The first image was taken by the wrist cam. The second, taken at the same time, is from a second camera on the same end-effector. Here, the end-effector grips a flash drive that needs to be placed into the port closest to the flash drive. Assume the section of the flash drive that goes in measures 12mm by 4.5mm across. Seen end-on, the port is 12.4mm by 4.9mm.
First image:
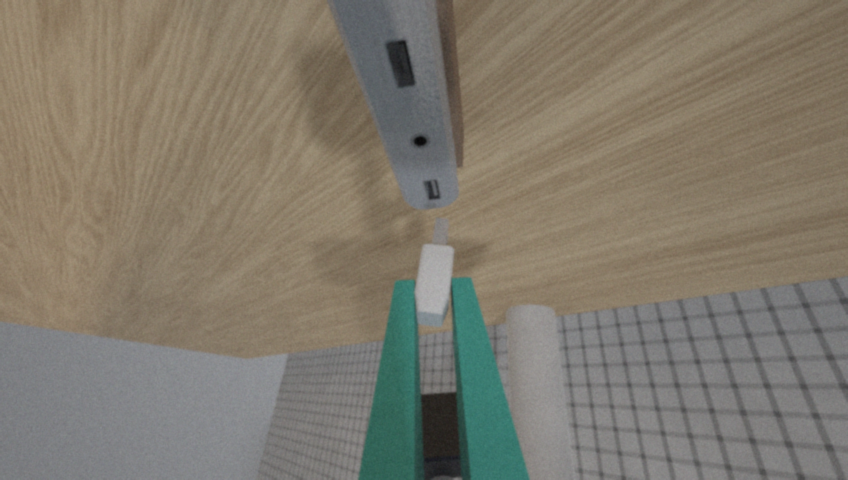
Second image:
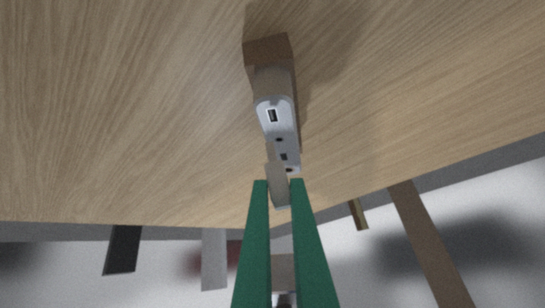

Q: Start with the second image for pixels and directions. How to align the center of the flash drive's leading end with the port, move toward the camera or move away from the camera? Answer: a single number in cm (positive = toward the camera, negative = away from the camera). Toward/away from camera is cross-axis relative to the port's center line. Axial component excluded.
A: 0.3
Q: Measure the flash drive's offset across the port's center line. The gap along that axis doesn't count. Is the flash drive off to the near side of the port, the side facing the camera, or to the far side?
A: far
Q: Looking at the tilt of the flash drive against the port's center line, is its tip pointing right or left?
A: Left
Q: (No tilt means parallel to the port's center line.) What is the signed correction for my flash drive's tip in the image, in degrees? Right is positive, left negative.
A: 10°
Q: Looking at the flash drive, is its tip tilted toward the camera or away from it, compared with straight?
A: toward
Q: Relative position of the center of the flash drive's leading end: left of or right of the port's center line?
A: Left
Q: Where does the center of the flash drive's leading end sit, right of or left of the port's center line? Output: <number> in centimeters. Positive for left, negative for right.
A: 0.3
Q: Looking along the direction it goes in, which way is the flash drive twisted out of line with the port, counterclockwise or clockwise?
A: It's twisted 7° clockwise out of line.
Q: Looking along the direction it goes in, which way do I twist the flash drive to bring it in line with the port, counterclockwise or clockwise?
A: Twist it 7° counterclockwise.
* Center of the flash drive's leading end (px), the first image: [442, 228]
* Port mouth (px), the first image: [432, 190]
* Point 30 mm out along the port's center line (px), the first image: [436, 258]
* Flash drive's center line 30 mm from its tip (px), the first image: [431, 304]
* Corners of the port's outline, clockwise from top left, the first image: [423, 181], [436, 179], [440, 198], [428, 199]
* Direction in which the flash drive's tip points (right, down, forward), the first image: [0.14, -0.82, 0.56]
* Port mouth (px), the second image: [272, 115]
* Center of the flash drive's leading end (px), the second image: [269, 146]
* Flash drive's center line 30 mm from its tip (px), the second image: [280, 198]
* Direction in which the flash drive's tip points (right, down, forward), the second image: [-0.20, -0.90, 0.39]
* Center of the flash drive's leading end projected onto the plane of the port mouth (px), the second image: [268, 119]
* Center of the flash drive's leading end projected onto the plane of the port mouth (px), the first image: [439, 185]
